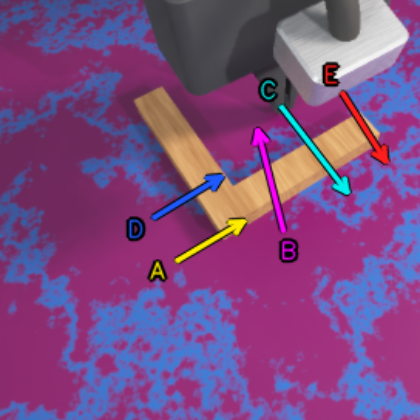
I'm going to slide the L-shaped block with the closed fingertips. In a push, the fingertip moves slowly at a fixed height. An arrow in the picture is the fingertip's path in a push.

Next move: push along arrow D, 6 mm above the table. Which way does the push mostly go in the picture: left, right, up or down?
right

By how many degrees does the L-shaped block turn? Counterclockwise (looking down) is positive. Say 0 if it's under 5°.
0
